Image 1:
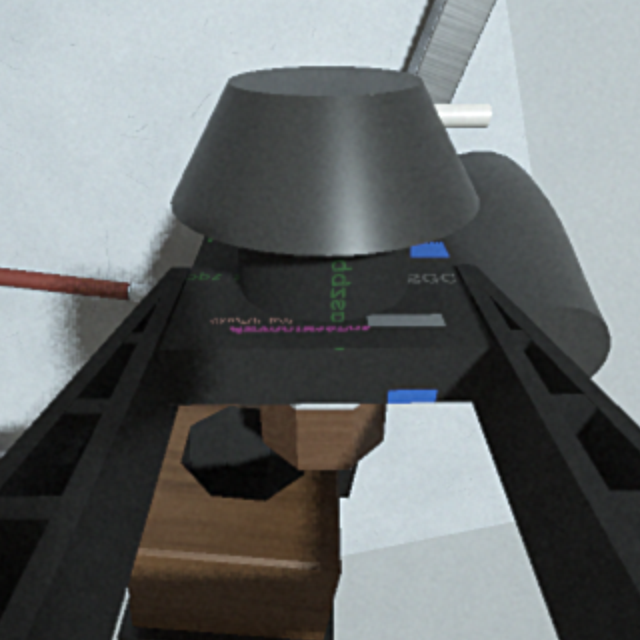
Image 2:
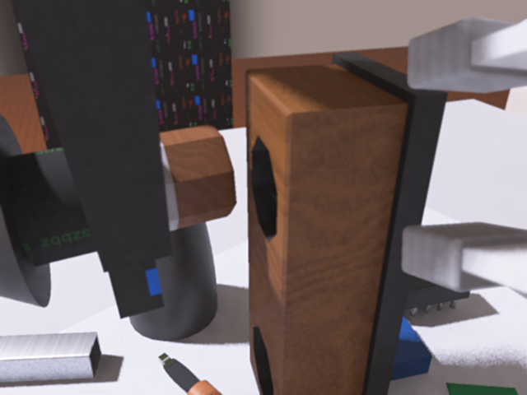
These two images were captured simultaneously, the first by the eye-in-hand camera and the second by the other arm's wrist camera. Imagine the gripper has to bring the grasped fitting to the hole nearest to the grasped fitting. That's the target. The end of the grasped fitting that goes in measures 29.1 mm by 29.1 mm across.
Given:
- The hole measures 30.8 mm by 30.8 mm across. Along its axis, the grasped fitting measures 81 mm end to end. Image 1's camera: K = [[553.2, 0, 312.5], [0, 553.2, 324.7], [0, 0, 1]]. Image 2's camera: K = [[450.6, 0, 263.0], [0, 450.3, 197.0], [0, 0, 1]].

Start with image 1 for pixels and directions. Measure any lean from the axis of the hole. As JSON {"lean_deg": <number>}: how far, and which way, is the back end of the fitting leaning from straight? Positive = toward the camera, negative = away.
{"lean_deg": -2.2}

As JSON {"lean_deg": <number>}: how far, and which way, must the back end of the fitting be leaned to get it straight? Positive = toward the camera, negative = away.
{"lean_deg": 2.2}

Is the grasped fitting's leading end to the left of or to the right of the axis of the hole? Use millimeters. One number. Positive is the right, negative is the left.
19

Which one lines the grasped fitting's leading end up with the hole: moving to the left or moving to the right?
left

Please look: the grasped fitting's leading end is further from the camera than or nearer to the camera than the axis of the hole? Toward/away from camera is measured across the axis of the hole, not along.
further

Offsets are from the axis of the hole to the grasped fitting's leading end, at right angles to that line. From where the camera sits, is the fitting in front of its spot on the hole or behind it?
behind
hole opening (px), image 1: [245, 449]
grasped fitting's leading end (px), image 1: [322, 428]
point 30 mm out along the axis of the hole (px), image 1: [253, 358]
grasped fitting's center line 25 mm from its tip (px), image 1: [323, 345]
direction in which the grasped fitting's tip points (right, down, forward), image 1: [0.00, 0.85, 0.53]
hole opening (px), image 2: [263, 189]
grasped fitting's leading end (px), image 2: [222, 170]
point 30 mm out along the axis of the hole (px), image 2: [162, 201]
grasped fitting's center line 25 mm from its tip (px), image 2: [147, 185]
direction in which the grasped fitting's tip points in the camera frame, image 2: [0.93, -0.22, 0.31]
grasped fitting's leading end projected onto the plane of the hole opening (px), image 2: [249, 167]
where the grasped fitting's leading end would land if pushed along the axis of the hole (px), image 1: [318, 453]

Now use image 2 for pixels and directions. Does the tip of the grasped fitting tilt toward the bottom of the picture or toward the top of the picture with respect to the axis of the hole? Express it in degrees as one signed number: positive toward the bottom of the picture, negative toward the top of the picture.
-5.6

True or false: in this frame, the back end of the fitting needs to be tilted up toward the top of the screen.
True
